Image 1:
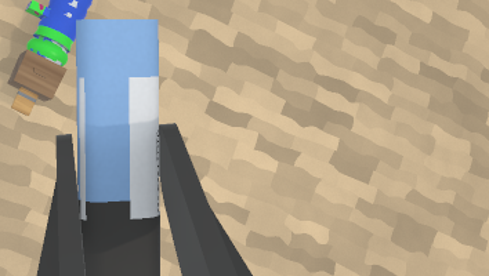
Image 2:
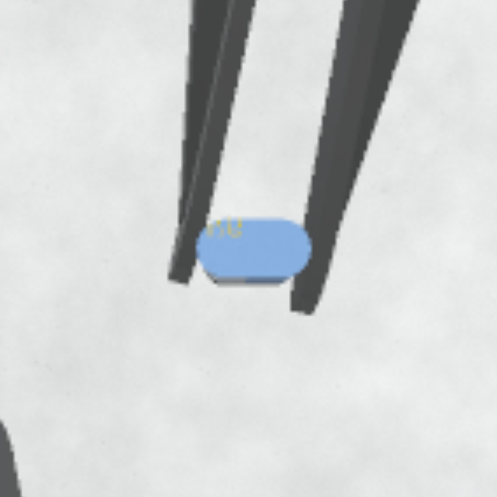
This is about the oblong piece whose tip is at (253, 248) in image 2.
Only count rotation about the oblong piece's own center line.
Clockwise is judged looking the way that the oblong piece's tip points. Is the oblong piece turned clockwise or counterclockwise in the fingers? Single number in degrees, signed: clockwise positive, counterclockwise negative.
+13.8
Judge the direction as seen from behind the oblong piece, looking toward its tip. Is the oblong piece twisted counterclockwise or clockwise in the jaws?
clockwise
